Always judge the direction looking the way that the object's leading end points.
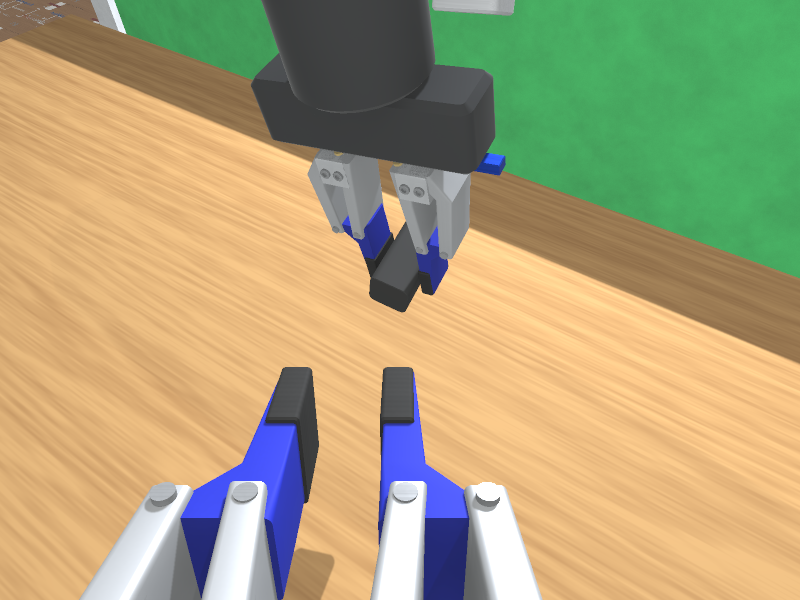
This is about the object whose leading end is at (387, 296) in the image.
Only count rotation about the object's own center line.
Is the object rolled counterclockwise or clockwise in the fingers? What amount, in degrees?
Counterclockwise, 16.8 deg
